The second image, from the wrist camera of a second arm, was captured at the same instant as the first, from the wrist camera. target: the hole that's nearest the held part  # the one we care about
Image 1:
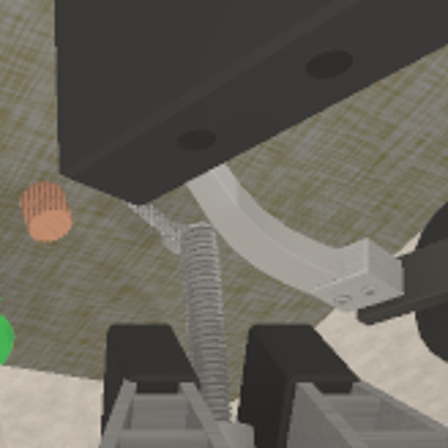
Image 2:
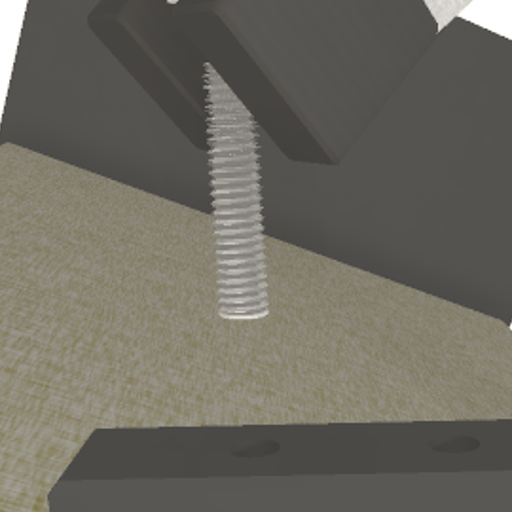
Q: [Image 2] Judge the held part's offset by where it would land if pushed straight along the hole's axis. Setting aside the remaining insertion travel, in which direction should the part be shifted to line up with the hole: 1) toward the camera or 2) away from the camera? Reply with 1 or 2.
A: 1
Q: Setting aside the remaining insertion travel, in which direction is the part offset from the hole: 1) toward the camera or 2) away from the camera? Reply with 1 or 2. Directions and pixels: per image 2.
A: 2
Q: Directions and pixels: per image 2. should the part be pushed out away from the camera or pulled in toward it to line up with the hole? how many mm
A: pulled in toward the camera, 0.9 mm
